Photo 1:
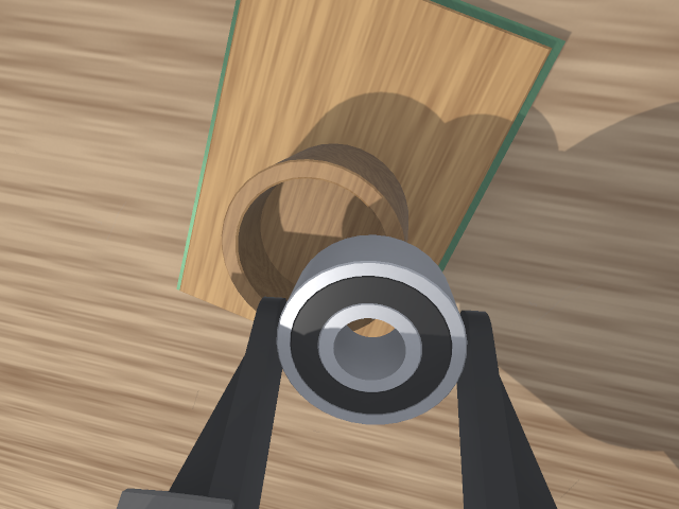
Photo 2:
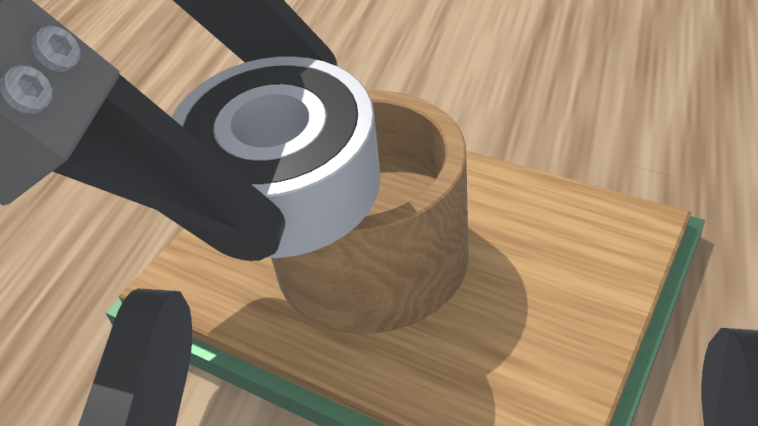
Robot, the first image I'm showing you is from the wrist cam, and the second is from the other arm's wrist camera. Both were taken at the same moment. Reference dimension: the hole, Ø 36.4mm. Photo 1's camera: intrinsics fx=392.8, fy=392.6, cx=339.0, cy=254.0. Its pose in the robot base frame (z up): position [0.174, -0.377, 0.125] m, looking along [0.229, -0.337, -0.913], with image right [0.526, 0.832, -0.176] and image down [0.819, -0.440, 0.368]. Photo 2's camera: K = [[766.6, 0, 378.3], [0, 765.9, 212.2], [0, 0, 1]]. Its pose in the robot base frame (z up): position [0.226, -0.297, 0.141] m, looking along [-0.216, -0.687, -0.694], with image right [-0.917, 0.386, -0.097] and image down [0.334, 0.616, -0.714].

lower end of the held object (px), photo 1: (371, 311)
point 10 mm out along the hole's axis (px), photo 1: (298, 273)
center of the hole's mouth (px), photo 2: (356, 153)
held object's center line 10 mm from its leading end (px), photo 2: (275, 143)
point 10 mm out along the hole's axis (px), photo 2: (350, 114)
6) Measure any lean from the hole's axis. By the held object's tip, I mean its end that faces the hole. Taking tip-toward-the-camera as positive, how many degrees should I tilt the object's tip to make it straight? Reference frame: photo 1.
3 degrees
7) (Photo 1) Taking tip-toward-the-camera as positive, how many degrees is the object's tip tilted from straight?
-3 degrees
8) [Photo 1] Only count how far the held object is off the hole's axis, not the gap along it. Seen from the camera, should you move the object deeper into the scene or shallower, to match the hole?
Shallower
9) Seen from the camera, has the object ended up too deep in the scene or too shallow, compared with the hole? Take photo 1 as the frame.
Too deep
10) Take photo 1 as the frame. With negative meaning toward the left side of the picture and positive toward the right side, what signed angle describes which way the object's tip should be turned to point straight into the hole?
+3°
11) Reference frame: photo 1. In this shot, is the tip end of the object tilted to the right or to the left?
It's tilted to the left.
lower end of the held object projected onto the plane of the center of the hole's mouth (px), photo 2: (289, 202)
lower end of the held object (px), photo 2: (284, 182)
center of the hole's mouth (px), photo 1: (310, 256)
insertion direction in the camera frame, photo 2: [0.10, 0.71, 0.69]
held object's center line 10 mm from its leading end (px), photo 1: (370, 334)
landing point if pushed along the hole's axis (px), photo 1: (373, 299)
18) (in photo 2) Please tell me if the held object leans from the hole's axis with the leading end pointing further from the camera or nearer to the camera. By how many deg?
5° further
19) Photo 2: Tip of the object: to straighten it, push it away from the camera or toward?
Toward
